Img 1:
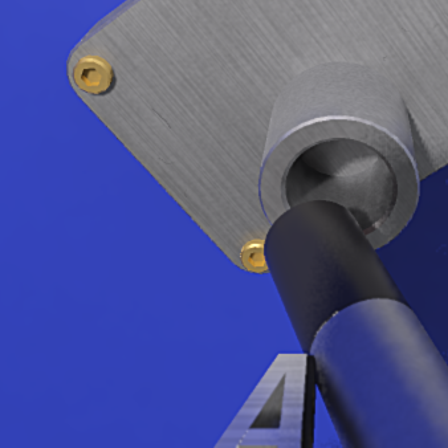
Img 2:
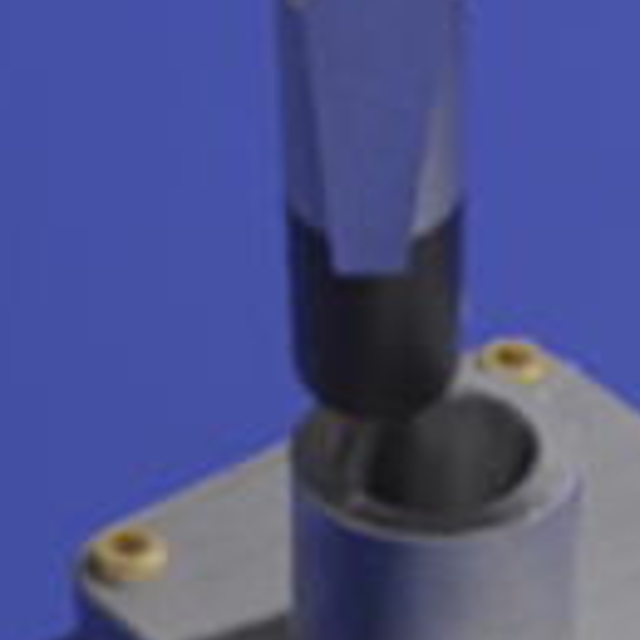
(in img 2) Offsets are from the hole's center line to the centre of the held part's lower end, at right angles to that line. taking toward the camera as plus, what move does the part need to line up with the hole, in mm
+3.7 mm

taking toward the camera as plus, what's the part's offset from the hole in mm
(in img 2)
-3.7 mm

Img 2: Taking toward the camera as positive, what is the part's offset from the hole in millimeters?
-3.7 mm

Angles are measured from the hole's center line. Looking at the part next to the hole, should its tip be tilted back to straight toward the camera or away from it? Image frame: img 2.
Its tip should be tilted back toward the camera.

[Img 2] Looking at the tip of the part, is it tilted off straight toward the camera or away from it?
Away

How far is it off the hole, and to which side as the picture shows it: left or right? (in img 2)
4.9 mm to the left
